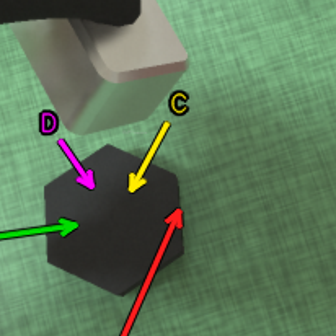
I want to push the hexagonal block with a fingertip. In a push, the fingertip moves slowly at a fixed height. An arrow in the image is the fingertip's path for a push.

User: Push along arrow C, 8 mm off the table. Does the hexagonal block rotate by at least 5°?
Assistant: No.
